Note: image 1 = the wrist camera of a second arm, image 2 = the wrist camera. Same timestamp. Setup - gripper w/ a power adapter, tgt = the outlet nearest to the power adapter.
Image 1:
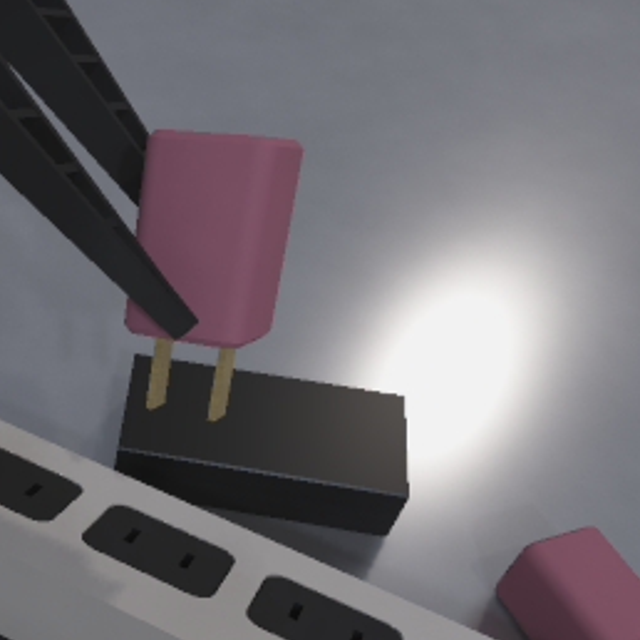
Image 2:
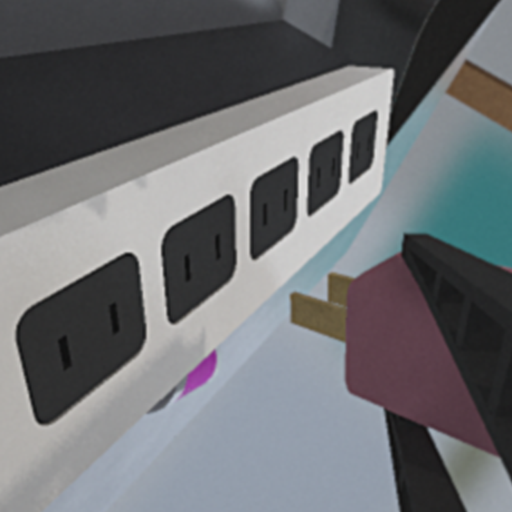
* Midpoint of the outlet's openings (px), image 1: [159, 548]
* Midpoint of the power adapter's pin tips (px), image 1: [185, 412]
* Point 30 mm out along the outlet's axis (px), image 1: [207, 422]
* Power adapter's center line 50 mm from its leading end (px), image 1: [227, 138]
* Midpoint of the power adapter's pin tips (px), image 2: [310, 296]
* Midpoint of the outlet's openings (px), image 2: [203, 257]
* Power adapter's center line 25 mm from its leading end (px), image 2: [424, 332]
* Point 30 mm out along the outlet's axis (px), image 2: [320, 287]
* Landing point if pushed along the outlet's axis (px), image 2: [190, 263]
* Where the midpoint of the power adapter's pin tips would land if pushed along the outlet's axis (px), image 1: [139, 537]
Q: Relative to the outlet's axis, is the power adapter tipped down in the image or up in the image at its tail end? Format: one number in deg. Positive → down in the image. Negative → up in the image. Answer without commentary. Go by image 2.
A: 2
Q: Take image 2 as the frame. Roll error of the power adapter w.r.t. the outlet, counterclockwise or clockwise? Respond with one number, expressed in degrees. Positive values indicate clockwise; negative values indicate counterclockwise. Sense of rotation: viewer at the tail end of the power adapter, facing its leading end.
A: 4
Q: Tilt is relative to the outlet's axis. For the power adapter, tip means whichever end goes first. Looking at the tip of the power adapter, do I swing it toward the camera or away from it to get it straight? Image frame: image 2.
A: Toward
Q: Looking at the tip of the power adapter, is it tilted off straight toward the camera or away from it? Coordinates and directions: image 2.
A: Away
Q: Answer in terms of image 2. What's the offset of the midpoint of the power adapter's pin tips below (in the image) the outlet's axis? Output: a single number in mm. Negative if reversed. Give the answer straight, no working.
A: 2.2
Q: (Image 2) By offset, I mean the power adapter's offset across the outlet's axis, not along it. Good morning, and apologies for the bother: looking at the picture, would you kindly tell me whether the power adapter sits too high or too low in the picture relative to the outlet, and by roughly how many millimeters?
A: Too low, by 2.2 mm
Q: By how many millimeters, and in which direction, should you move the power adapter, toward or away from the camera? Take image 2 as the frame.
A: 4.5 mm away from the camera
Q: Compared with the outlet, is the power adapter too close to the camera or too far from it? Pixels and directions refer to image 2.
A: Too close
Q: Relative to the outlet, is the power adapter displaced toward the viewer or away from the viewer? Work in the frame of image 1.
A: Away from the viewer
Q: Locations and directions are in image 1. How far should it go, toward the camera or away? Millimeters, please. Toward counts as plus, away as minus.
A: +1.3 mm
